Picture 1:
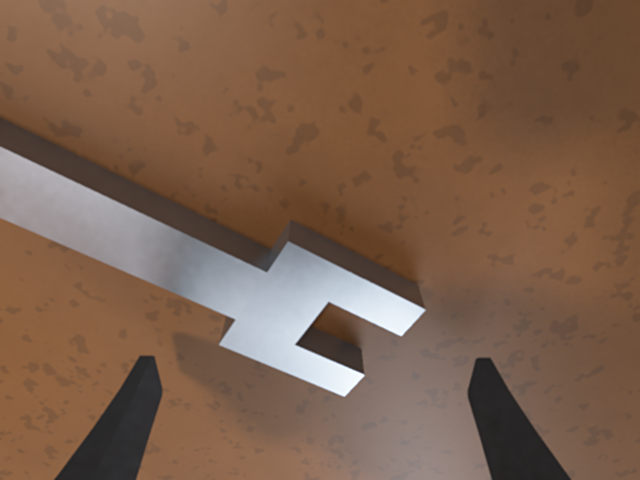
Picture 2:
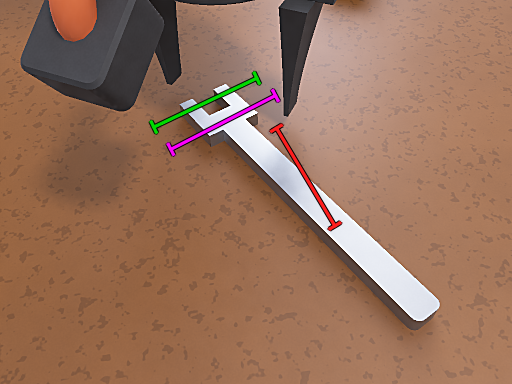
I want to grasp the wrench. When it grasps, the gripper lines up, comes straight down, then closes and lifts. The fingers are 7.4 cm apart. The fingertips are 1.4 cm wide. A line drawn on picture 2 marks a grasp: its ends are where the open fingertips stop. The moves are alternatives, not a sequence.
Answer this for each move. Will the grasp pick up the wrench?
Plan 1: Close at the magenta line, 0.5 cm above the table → Yes.
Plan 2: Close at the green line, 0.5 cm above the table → Yes.
